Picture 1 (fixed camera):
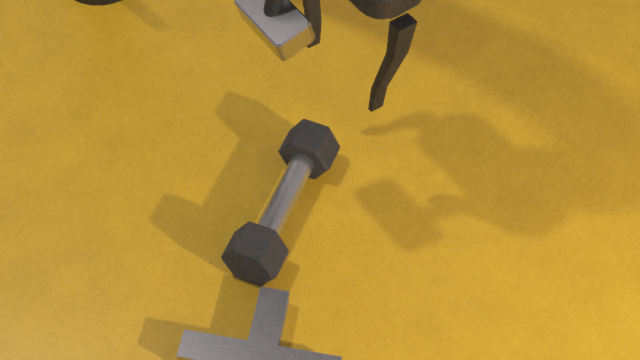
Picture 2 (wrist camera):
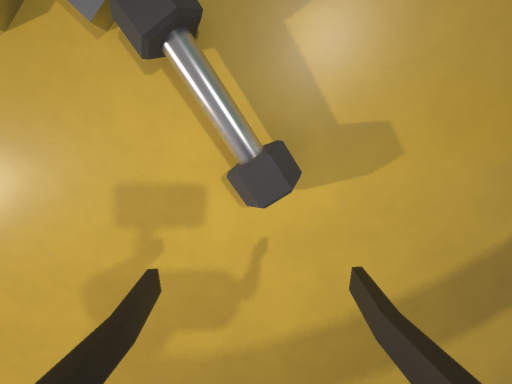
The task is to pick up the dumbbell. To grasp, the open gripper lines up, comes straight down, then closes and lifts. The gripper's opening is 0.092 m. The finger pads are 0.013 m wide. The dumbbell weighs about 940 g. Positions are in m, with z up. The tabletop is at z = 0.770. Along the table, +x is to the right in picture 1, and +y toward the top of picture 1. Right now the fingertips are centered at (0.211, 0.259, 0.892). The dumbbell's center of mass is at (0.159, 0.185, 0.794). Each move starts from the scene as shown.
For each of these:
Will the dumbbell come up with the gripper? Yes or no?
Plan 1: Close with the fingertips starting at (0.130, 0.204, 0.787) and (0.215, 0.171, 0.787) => Yes
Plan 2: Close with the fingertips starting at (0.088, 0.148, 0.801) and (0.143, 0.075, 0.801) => No
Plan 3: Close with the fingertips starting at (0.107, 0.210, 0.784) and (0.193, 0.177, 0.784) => Yes
